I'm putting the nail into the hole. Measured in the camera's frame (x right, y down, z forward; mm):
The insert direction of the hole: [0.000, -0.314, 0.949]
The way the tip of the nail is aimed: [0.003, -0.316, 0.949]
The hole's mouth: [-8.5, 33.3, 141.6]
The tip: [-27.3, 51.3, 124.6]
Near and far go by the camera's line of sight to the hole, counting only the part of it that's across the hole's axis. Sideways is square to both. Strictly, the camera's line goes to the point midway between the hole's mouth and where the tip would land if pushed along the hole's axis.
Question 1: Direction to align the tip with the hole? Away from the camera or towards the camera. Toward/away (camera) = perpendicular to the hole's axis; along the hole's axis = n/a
towards
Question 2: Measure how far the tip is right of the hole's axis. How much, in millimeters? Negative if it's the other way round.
-15.9
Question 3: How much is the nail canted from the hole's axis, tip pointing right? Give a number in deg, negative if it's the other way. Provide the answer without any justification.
0
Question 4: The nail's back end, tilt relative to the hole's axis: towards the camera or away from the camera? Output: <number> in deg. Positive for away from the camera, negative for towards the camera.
0
